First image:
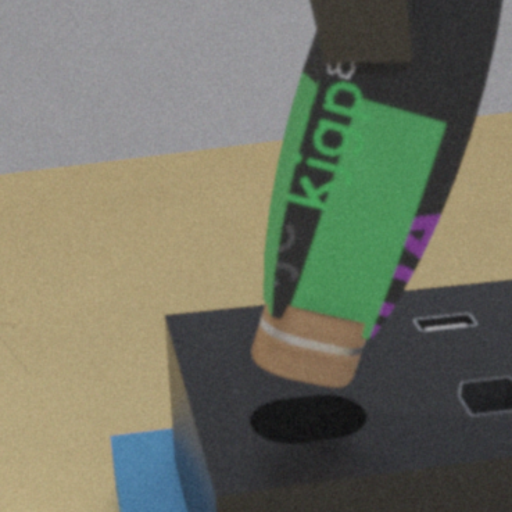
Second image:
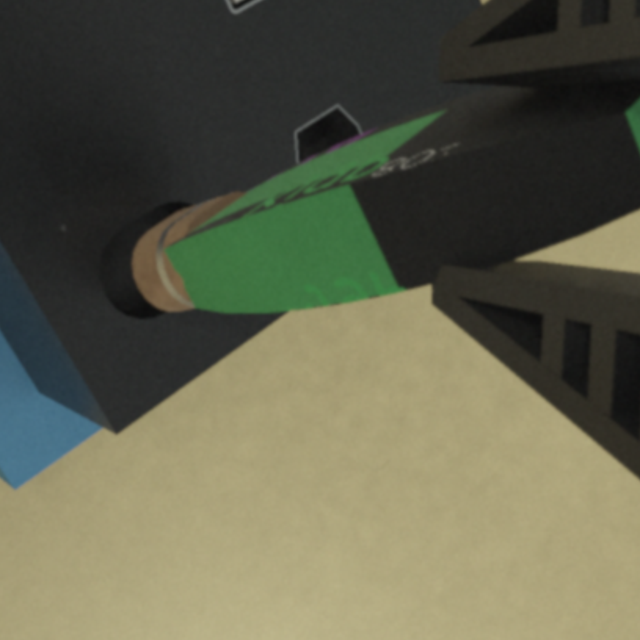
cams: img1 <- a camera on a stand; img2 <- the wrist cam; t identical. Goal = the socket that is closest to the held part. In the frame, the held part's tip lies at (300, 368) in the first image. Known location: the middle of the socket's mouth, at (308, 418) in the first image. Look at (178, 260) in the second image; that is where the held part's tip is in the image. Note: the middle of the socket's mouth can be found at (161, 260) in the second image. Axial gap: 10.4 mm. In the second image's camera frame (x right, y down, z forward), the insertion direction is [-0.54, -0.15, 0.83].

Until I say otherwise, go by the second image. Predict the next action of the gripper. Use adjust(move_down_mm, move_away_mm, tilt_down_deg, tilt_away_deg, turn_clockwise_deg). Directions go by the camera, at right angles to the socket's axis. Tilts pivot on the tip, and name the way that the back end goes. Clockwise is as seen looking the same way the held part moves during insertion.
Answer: adjust(0.5, 1.9, 17, -10, -3)
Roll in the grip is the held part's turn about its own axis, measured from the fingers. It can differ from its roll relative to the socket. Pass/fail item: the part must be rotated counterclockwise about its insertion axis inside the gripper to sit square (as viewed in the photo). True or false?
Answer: False
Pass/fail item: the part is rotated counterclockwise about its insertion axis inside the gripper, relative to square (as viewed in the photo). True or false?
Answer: True
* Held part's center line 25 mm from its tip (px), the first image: (340, 246)
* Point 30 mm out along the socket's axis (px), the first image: (308, 278)
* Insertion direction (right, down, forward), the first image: [-0.01, 0.85, 0.53]
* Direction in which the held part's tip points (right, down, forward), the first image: [-0.30, 0.89, 0.35]
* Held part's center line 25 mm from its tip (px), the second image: (286, 230)
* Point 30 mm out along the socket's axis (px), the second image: (248, 277)
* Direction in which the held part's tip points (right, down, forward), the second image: [-0.71, 0.12, 0.69]
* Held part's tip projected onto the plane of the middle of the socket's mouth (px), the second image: (151, 255)
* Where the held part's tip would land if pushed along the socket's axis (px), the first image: (301, 414)
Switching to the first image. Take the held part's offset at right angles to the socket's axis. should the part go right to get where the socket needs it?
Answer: yes
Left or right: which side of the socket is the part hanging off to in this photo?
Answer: left
